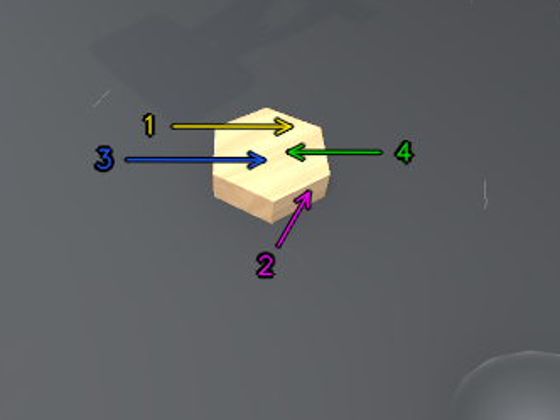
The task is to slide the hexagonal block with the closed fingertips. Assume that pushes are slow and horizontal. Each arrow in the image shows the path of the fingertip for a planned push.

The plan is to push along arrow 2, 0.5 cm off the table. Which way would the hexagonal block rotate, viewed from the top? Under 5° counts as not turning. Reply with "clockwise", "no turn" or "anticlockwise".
anticlockwise
